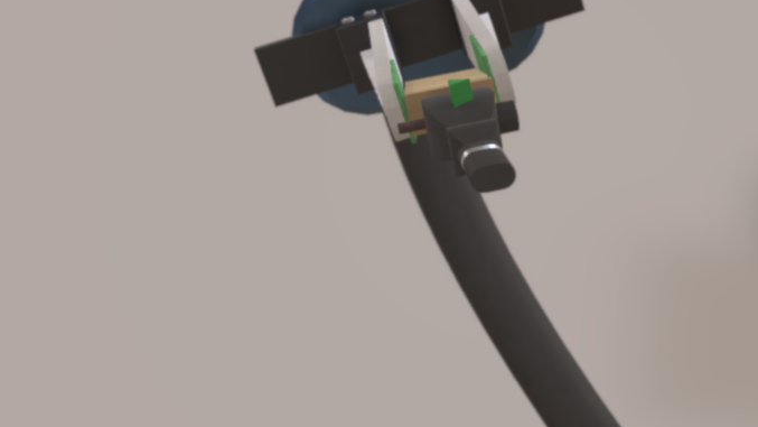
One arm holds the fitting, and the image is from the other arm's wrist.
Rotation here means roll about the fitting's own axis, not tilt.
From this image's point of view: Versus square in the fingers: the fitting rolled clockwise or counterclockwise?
Clockwise
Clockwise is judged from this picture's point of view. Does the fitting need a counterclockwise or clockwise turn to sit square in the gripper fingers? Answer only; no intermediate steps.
Counterclockwise
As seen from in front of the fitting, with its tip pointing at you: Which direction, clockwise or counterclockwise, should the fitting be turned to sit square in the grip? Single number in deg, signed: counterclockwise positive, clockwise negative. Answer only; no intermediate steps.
7
